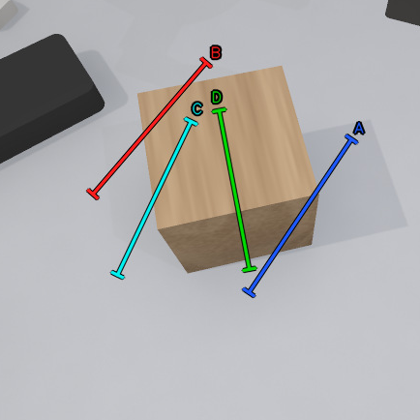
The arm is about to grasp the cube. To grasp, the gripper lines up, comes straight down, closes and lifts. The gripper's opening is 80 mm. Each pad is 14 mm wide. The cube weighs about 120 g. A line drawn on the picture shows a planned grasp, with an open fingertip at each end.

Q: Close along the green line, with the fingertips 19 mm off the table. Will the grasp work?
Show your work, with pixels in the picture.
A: Open fingertips: (219, 110) and (249, 269)
Way in: clear.
The fingers overlap it by 39 mm from their tips.
Width at the pads: 58 mm
Once gripped, the pads press on it head-on.
Weight: about 120 g
Center of mass: (231, 175), 1 mm horizontally from the middle of where it's gripped
The pads can hold that.
Answer: Yes.
